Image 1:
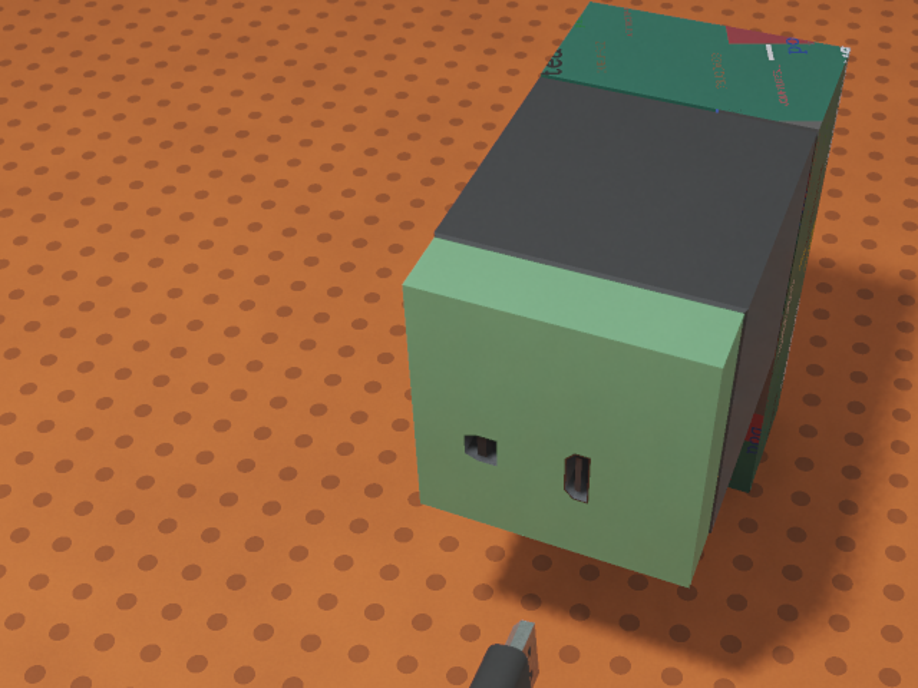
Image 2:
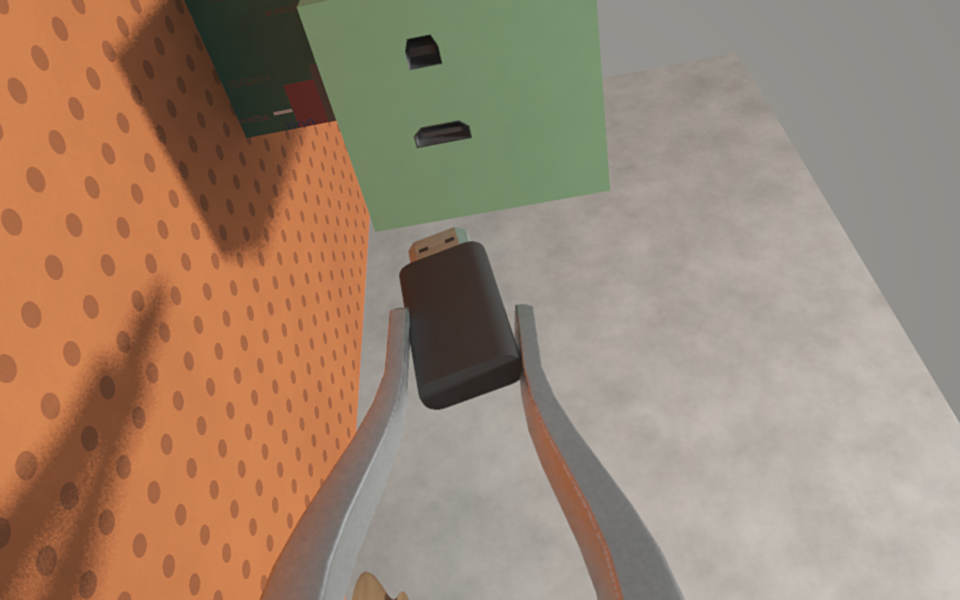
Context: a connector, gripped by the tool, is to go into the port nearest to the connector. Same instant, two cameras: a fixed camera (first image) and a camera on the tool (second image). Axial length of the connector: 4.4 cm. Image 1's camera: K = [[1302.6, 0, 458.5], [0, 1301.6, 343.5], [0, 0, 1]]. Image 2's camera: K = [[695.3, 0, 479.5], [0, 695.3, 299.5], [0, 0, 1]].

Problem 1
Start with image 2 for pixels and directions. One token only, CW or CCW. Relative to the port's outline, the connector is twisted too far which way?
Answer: CCW

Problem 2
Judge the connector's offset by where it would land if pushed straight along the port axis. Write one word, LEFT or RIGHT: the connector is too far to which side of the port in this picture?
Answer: LEFT

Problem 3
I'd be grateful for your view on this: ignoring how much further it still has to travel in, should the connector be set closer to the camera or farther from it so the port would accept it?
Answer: closer

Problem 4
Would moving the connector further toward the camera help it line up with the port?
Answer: Yes

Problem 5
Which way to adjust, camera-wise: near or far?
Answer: Near.

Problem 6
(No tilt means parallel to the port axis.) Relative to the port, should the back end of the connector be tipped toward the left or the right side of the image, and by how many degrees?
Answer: Toward the left side, 8.6 degrees
